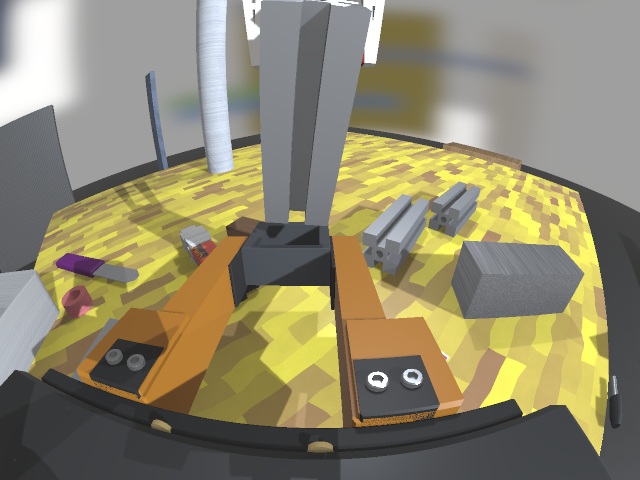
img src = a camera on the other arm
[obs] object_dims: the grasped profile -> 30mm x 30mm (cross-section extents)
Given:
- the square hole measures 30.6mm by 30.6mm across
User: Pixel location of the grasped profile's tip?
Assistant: (297, 201)
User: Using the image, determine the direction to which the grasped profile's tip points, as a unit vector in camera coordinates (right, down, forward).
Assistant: [-0.11, 0.58, 0.81]
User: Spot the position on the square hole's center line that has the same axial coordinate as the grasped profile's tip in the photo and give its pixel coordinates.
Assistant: (290, 200)
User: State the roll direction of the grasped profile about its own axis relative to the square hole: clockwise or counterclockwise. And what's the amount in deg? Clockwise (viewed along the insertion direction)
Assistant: Counterclockwise, 2°
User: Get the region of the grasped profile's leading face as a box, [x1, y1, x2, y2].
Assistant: [265, 180, 327, 226]
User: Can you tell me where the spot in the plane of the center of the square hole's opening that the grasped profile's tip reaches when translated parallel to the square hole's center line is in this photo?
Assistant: (298, 236)
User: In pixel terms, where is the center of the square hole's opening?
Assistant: (291, 234)
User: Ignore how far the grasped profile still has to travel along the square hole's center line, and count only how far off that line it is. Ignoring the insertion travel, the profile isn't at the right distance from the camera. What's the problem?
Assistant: It's too close to the camera.
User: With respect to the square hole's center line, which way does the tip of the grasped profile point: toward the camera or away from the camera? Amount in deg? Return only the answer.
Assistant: Away, 33°
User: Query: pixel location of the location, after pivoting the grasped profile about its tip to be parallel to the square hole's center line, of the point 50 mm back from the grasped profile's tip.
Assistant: (296, 102)
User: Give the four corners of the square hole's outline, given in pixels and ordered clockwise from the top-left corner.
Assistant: (268, 225), (319, 225), (319, 244), (258, 244)
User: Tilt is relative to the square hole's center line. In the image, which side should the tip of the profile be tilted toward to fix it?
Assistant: Right
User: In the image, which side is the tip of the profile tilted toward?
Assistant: Left
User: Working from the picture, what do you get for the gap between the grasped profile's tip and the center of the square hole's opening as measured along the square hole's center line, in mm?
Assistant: 19.2 mm
